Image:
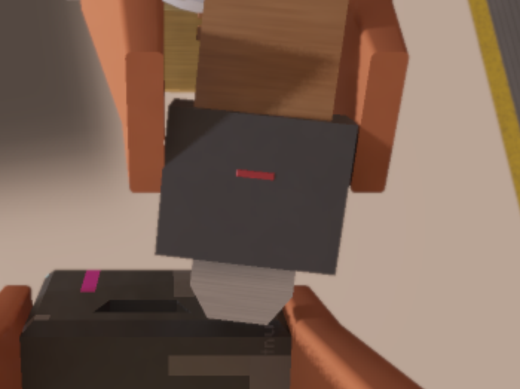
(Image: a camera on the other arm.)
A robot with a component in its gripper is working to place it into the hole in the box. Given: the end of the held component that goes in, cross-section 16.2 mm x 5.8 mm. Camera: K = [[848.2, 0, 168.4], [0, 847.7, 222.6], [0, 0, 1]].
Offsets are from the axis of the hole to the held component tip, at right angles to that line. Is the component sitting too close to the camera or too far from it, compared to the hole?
Too close
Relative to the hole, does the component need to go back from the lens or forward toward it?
Back from the lens, 11.0 mm.
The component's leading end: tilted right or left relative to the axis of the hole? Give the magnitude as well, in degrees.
5.1 deg left
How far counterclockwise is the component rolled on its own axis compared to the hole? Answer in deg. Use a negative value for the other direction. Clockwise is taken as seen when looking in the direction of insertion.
-5.4
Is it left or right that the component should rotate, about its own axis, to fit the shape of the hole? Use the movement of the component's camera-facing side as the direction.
Right
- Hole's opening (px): (142, 306)
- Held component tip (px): (237, 317)
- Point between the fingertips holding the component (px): (262, 126)
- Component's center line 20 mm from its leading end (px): (251, 198)
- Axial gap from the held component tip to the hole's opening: 0.23 cm
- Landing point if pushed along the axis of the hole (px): (237, 330)
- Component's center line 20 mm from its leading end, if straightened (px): (240, 197)
